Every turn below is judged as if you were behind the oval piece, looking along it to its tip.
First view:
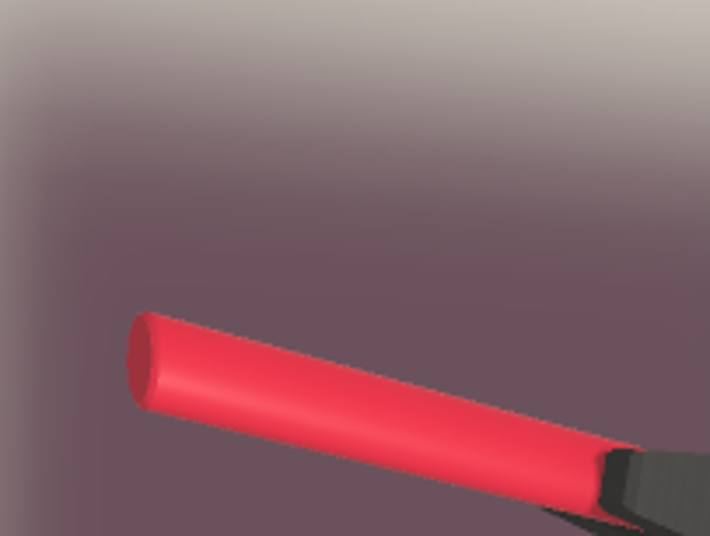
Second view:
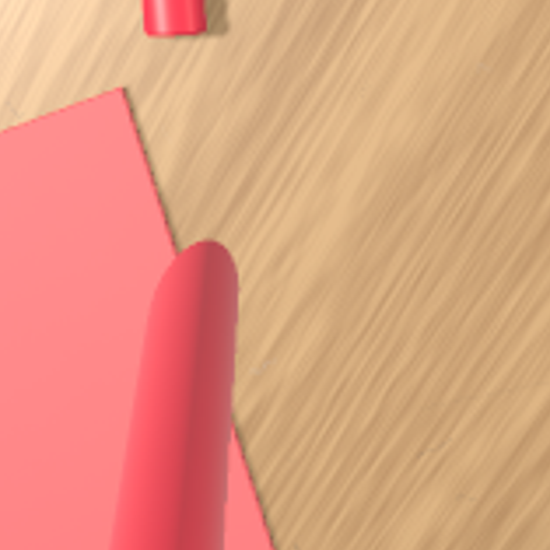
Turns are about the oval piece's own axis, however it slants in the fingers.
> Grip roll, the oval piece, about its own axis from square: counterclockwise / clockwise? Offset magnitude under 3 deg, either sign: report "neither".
clockwise

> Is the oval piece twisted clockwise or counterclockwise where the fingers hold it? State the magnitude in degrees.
21 deg clockwise
